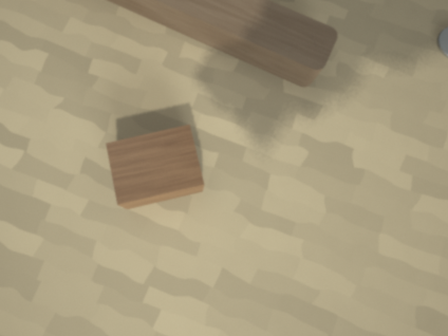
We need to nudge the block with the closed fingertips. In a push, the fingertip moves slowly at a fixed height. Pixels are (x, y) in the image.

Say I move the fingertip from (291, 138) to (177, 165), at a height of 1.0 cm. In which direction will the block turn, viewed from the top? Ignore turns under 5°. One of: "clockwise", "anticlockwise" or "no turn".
no turn

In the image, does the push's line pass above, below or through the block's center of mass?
Through it

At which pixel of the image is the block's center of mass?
(157, 168)
